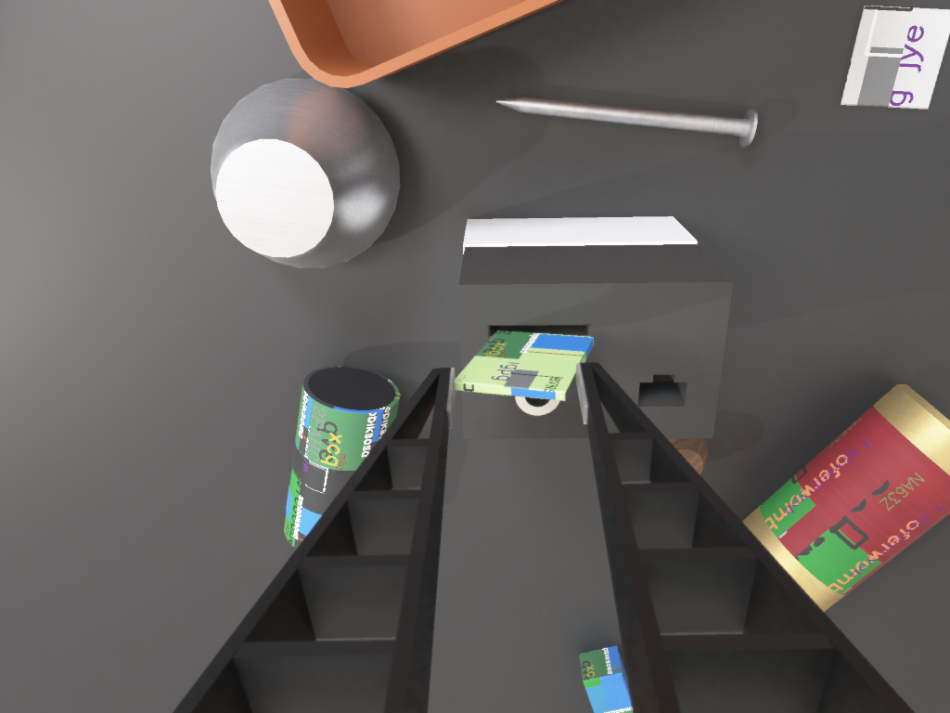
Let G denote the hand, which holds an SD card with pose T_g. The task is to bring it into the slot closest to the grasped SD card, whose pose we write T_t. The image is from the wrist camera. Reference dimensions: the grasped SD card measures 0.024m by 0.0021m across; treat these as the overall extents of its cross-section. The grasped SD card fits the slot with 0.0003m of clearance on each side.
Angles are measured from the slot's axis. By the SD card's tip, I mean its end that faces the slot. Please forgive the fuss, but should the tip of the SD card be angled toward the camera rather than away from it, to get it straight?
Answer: Yes

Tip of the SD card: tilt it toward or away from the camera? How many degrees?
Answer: Toward, 4°

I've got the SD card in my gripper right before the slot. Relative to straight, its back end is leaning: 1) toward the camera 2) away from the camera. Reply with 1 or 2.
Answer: 1

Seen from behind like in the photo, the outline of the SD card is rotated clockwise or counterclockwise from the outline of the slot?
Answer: counterclockwise

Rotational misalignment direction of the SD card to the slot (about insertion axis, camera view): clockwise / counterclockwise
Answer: counterclockwise

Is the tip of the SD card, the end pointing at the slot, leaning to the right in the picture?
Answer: Yes

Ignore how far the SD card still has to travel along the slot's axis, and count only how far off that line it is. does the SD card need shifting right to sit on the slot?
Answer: no

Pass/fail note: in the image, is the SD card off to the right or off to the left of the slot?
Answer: Off to the right
